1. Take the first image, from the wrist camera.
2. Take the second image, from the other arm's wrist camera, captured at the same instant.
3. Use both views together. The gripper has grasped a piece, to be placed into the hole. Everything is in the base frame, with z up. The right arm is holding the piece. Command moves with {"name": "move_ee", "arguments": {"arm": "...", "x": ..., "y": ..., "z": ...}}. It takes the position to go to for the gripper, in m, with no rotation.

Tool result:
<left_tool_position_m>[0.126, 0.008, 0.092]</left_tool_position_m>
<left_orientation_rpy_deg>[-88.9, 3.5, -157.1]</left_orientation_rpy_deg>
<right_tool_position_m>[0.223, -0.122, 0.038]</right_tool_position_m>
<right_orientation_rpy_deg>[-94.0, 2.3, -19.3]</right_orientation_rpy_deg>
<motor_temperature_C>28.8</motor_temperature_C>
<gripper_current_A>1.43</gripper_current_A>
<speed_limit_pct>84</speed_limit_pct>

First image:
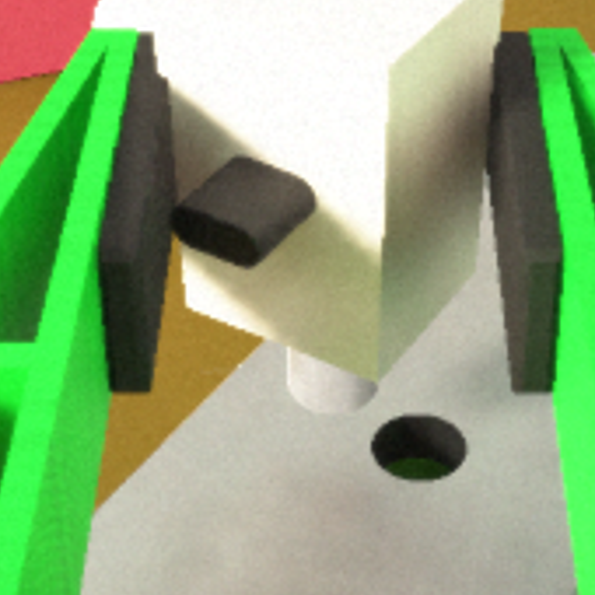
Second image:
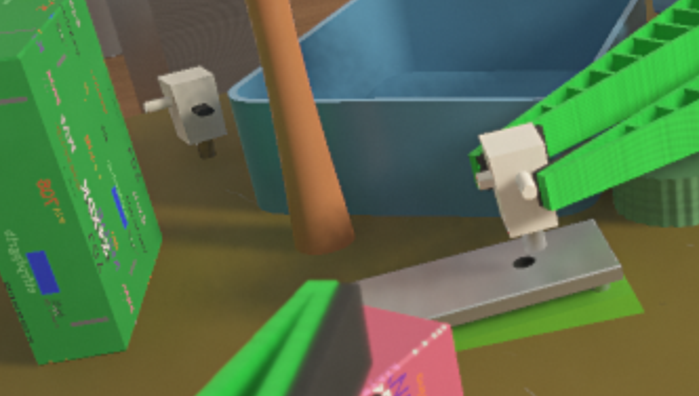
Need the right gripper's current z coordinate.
0.038 m

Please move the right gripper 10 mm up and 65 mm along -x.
{"name": "move_ee", "arguments": {"arm": "right", "x": 0.158, "y": -0.122, "z": 0.048}}
